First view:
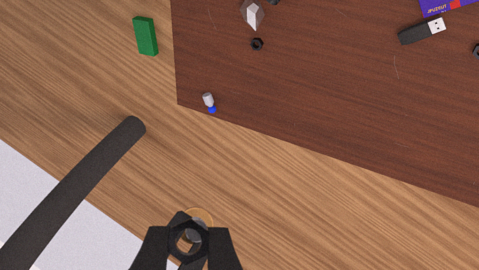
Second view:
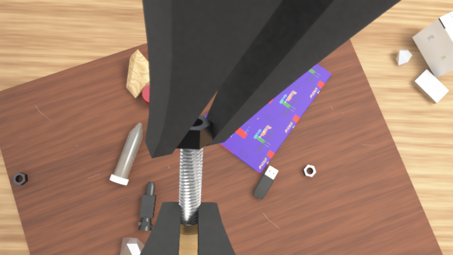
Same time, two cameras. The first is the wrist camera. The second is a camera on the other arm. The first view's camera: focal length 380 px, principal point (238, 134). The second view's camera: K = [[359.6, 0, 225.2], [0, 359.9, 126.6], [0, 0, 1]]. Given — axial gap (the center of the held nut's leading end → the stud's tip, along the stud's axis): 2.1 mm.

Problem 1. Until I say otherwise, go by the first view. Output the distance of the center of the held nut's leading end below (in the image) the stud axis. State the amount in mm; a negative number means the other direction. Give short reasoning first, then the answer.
Leading end at (188, 240), stud at (196, 230)
Gap along the axis ≈ 2.1 mm
Pushed straight on, it lands at (188, 239)
Its miss has a component of 8.5 px down in the image
Scale that way ≈ 2.96 px/mm
Offset = 8.5 / 2.96 = 2.9 mm
So: 2.9

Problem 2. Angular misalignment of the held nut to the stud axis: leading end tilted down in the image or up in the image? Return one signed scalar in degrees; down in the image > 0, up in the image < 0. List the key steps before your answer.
Leading end at (188, 240)
10 mm back along its center line: (188, 242)
If it were straight, that would be at (188, 242)
The difference has a component of 0.0 px up in the image
At about 3.27 px/mm, that's 0.0 / 3.27 = 0.0 mm
Its tail end leans asin(0.0 / 10) = 0° that way
So: 0
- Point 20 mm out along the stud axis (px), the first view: (197, 235)
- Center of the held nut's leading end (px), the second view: (189, 141)
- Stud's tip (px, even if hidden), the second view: (192, 142)
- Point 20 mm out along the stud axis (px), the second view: (194, 84)
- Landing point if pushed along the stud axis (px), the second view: (189, 147)
